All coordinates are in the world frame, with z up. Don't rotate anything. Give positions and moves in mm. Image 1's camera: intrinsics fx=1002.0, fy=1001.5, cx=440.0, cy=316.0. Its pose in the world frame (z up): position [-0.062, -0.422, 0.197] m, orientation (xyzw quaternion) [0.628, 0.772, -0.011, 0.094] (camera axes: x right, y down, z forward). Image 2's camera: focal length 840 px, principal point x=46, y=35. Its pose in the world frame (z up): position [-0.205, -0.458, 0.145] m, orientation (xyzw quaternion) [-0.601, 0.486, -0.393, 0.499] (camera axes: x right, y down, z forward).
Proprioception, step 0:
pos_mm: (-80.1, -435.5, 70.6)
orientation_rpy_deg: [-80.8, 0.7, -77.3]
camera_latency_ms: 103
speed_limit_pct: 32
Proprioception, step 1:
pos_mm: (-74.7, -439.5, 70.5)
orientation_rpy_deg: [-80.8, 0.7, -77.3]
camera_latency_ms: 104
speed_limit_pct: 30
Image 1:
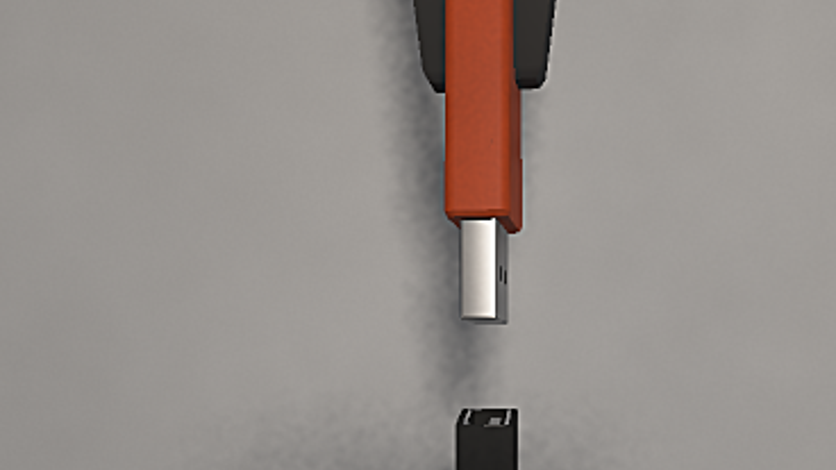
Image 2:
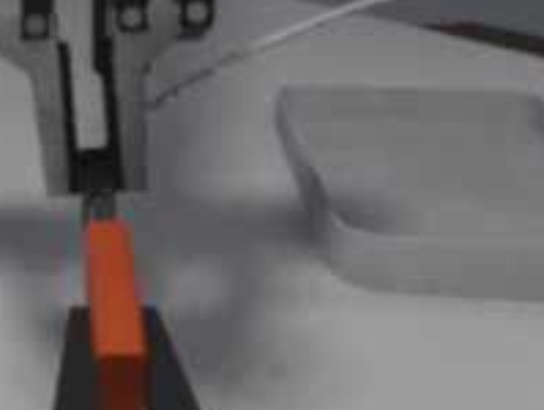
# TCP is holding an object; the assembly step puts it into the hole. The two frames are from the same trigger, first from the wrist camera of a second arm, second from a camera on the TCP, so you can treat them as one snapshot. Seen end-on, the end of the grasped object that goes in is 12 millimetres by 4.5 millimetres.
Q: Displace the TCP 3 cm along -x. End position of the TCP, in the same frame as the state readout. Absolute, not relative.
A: (-104.7, -439.5, 70.5)
